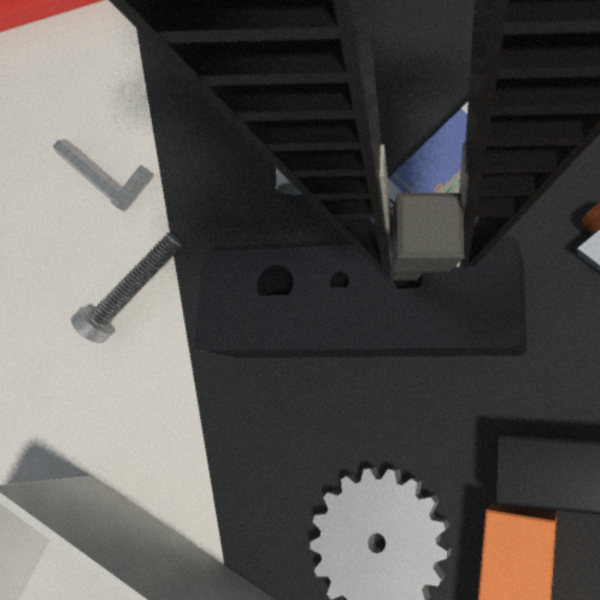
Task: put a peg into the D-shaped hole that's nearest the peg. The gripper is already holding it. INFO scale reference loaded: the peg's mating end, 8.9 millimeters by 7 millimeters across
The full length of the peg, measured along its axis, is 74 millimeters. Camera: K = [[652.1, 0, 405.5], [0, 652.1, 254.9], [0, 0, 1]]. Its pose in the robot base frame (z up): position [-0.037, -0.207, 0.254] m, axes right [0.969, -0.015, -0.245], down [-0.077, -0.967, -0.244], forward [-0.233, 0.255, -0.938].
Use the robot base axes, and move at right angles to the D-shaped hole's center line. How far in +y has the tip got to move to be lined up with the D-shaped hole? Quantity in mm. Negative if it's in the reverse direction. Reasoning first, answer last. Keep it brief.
Move right ≈ -1.6 mm, along [1.00, -0.02, 0.00]
Move down in the image ≈ 0.0 mm, along [-0.02, -1.00, 0.00]
y: -1.6 × -0.02 + 0.0 × -1.0 = 0.0 mm
=> 0.0

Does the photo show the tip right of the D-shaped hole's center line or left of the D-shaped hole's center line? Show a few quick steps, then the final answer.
Tip at x=404, y=271, D-shaped hole at x=407, y=279
Gap along the axis ≈ 10.1 mm
Pushed straight in, it lands at x=412, y=278
Its miss has a component of 5.1 px right
Scale that way ≈ 3.1 px/mm
Offset = 5.1 / 3.1 = 1.6 mm
=> right

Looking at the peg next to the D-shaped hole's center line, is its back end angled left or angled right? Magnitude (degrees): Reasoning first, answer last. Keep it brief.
Tip at x=404, y=271
50 mm back along its center line: x=419, y=245
If it were straight, that would be at x=350, y=223
The difference has a component of 66.2 px right
At about 4.29 px/mm, that's 66.2 / 4.29 = 15.4 mm
Its back end leans asin(15.4 / 50) = 18° that way, so its tip points left
=> right, 18°

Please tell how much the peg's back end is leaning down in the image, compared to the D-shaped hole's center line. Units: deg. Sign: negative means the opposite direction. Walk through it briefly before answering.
Tip at x=404, y=271
50 mm back along its center line: x=419, y=245
If it were straight, that would be at x=350, y=223
The difference has a component of 23.1 px down in the image
At about 4.27 px/mm, that's 23.1 / 4.27 = 5.4 mm
Its back end leans asin(5.4 / 50) = 6° that way, so its tip points up in the image
=> 6

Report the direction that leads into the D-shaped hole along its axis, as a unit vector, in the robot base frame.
[0.00, 0.00, -1.00]

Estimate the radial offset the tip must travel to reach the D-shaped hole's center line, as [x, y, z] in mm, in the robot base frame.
[-1.6, 0.1, 0.0]

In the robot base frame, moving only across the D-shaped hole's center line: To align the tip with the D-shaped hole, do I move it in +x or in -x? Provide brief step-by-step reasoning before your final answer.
Move right ≈ -1.6 mm, along [1.00, -0.02, 0.00]
Move down in the image ≈ 0.0 mm, along [-0.02, -1.00, 0.00]
x: -1.6 × 1.0 + 0.0 × -0.02 = -1.6 mm
=> -x

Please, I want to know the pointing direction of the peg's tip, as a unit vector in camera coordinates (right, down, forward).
[-0.07, 0.14, 0.99]
